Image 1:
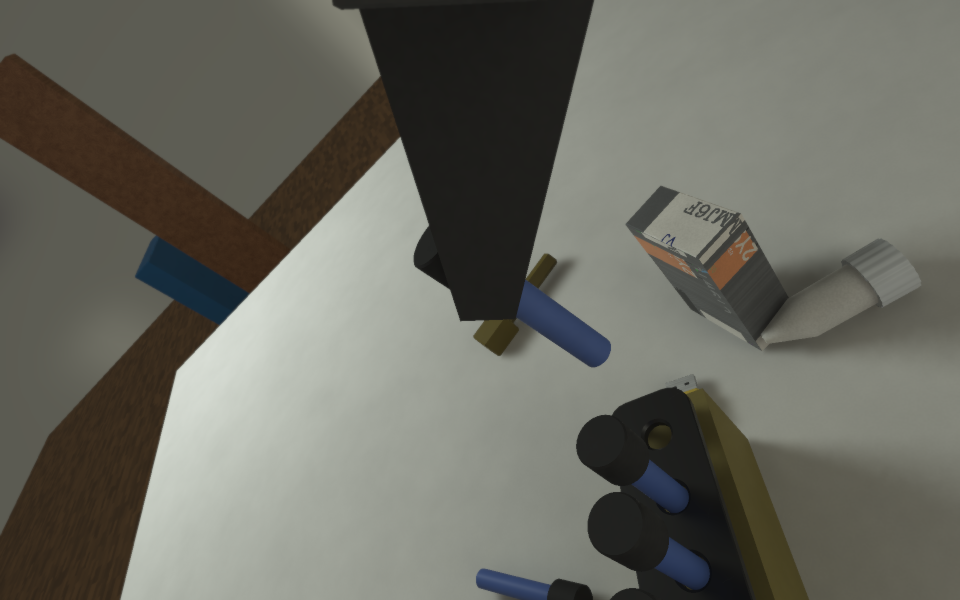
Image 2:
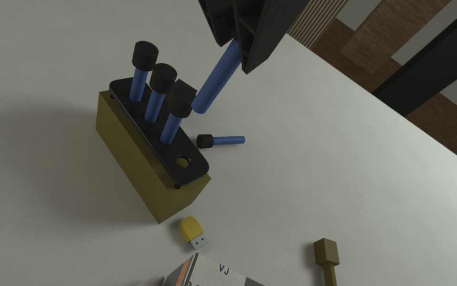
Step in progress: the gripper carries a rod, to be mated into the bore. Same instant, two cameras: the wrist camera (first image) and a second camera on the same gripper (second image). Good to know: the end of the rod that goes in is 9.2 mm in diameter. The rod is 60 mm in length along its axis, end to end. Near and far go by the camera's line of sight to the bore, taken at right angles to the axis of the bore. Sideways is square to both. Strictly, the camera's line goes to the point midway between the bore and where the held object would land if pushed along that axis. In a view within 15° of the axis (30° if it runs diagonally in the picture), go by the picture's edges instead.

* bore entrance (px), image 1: (656, 434)
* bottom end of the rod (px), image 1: (600, 354)
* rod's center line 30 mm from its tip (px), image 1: (525, 302)
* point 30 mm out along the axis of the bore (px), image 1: (615, 397)
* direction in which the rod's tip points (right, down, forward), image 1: [0.74, 0.48, 0.48]
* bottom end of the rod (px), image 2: (197, 109)
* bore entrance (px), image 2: (183, 160)
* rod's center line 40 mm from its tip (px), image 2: (236, 51)
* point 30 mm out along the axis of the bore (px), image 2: (197, 136)
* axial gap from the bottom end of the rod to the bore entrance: 5.72 cm
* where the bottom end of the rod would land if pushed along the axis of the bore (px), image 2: (170, 162)
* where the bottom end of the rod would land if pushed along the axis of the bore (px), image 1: (684, 434)
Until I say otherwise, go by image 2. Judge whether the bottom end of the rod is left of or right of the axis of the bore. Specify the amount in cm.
left, 0.77 cm
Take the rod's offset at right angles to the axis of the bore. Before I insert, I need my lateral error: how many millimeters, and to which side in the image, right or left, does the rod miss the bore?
7.7 mm, left
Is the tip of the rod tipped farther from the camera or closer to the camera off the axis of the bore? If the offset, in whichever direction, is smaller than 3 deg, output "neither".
closer
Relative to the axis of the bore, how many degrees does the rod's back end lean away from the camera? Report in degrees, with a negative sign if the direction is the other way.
6
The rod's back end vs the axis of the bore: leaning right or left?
right
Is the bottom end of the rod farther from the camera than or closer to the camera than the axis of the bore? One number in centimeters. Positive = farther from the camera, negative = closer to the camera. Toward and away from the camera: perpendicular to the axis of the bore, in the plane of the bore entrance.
-0.62
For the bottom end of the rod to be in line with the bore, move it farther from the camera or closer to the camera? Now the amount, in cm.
farther, 0.62 cm
